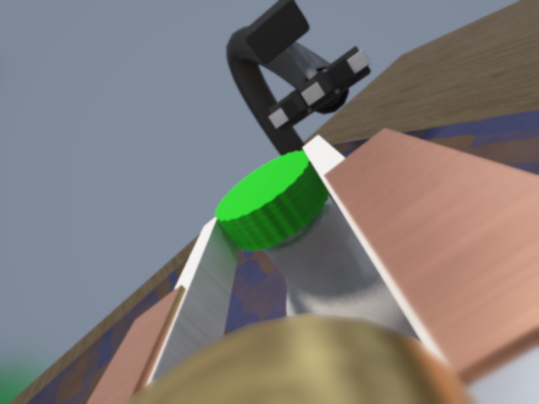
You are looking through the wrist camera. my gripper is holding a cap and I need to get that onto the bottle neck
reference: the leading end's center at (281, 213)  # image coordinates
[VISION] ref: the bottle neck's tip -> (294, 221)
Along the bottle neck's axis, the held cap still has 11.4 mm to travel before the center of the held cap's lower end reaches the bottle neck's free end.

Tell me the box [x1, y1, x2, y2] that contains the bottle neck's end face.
[261, 194, 329, 250]

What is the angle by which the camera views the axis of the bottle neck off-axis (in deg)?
68 degrees

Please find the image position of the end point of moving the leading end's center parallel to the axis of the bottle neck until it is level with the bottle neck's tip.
(296, 232)

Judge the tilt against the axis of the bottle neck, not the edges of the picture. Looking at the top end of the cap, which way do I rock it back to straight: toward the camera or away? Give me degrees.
Away from the camera, 4°

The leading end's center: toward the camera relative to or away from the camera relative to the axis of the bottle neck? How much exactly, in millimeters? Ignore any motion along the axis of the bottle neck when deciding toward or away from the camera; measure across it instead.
toward, 12 mm

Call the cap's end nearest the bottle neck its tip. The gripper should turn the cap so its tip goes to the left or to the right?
So the tip goes to the right.

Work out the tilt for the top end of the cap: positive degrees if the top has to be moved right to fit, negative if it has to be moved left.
-3°
